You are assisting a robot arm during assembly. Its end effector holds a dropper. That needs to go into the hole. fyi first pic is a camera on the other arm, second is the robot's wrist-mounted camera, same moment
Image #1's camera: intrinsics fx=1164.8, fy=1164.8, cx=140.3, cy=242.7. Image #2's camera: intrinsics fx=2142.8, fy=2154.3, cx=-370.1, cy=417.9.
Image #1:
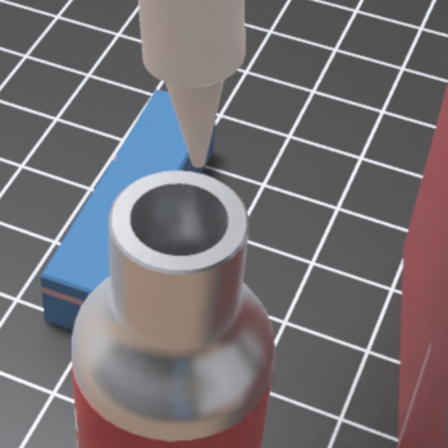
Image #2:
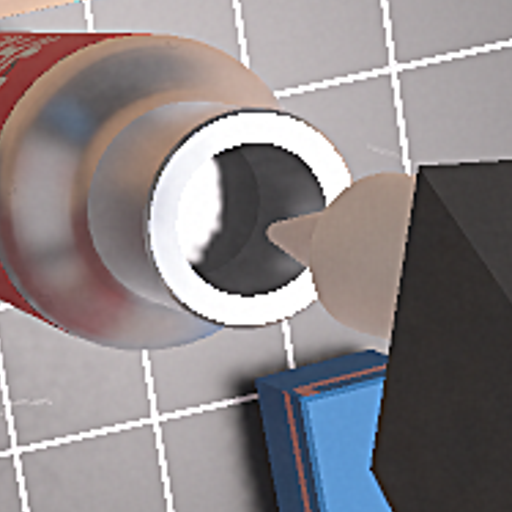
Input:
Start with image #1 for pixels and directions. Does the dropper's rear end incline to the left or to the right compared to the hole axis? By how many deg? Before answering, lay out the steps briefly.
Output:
Tip at (198, 163)
20 mm back along its center line: (192, 31)
If it were straight, that would be at (206, 37)
The difference has a component of 14.0 px to the left
At about 8.86 px/mm, that's 14.0 / 8.86 = 1.6 mm
Its rear end leans asin(1.6 / 20) = 5° that way, so its tip points to the right
So: 5° left
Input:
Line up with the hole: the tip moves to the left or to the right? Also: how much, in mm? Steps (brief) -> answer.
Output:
Tip at (198, 163), hole at (179, 218)
Gap along the axis ≈ 12.0 mm
Pushed straight in, it lands at (194, 227)
Its miss has a component of 15.9 px to the right
Scale that way ≈ 7.49 px/mm
Offset = 15.9 / 7.49 = 2.1 mm
So: 2.1 mm left
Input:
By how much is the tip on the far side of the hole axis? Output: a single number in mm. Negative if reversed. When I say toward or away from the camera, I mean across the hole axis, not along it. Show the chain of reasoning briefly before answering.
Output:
Image #1: tip at (198, 163), hole at (179, 218)
Image #2: tip at (276, 232), hole at (252, 219)
Let g be the gap along the axis, d the offset away from image #1's camera, and s the offset to the right in image #1
s ≈ 2.1 mm
In image #1 it looks 7.0 mm out along the axis: 0.68 g + 0.74 d - 0.01 s = 7.0
In image #2 it looks 0.5 mm across the axis (down is positive): 0.7 d + 0.72 s = 0.5
Solving: g = 11.9 mm, d = -1.4 mm
So: -1.4
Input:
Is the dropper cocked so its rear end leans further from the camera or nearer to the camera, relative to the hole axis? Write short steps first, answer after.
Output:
If it were straight, the dropper would be seen about 45° from end-on
It's seen about 48° from end-on
Its rear end leans 48 - 45 = 3° further from the camera, so its tip points nearer to the camera
So: further
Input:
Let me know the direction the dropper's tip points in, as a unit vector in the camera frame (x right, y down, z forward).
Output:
[0.07, 0.70, 0.71]
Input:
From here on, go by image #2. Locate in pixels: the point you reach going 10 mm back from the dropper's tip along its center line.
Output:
(338, 244)
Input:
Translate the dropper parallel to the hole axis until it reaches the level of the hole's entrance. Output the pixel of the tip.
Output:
(223, 219)
